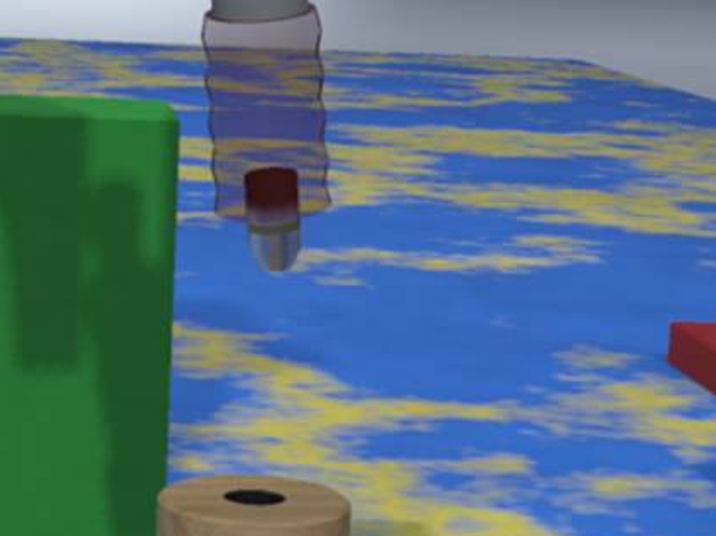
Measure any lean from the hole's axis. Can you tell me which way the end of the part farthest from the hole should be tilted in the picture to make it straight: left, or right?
Right
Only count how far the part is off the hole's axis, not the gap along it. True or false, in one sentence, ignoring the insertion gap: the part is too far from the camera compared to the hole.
False, it is not too far from the camera.
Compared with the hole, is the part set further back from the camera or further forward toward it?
Further forward
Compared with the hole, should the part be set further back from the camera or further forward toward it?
Further back
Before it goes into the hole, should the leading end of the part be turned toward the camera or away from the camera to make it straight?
toward
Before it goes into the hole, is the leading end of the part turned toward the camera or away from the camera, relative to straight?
away
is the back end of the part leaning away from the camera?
no
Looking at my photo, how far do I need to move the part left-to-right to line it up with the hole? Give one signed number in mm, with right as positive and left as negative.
-1.1 mm
